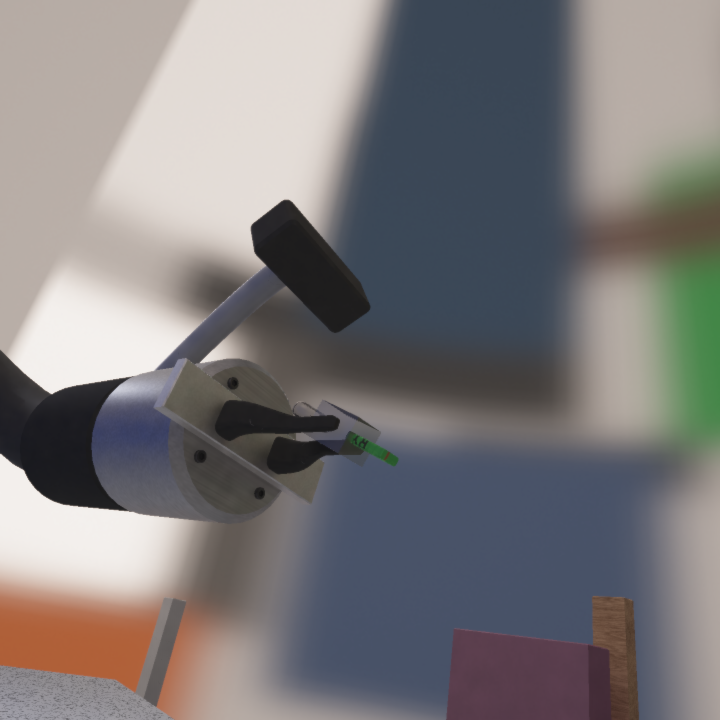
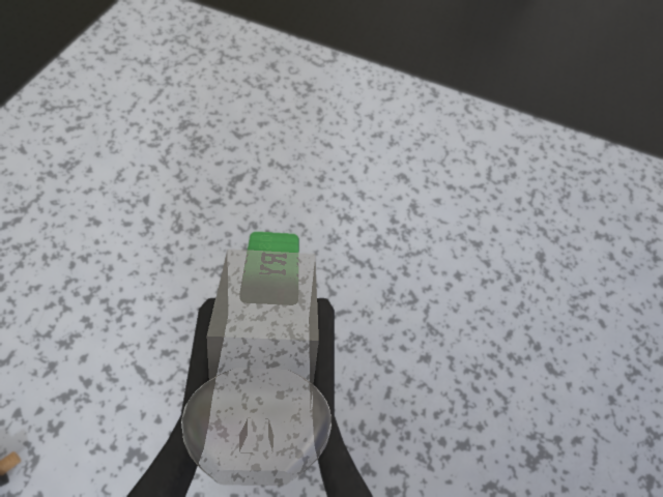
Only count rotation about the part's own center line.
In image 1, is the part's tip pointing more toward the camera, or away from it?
toward

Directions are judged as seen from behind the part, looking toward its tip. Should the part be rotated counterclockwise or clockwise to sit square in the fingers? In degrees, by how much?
counterclockwise, 6°
